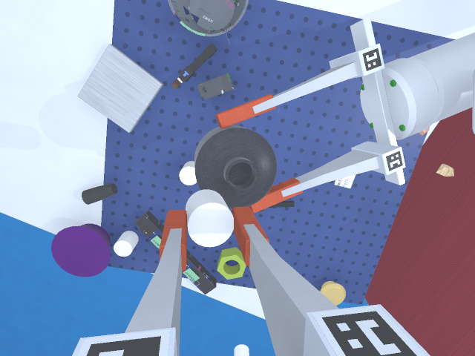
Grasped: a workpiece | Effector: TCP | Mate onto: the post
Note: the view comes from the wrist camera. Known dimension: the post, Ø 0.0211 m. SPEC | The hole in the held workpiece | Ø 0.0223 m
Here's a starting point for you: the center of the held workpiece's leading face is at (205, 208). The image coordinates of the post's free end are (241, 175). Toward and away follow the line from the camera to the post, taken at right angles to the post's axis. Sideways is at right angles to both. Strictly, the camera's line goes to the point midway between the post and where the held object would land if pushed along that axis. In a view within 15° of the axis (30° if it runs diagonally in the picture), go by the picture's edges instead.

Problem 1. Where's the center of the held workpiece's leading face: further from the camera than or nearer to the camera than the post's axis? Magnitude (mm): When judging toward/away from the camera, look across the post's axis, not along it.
11.0 mm further

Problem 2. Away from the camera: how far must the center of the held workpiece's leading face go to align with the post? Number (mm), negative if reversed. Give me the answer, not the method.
-11.0

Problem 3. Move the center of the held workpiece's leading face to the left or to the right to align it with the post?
Right

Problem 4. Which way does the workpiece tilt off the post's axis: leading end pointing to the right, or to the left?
Left

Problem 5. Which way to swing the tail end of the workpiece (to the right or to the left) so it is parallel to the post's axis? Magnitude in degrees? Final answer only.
3.4° left
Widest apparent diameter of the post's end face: 32 px
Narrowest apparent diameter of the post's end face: 30 px
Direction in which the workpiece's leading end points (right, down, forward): [-0.22, -0.19, 0.96]
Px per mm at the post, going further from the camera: 1.5
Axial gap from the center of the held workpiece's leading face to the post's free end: 0.9 mm
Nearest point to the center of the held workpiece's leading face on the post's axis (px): (242, 176)
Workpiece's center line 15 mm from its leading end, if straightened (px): (207, 217)
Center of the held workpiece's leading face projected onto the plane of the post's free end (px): (205, 208)
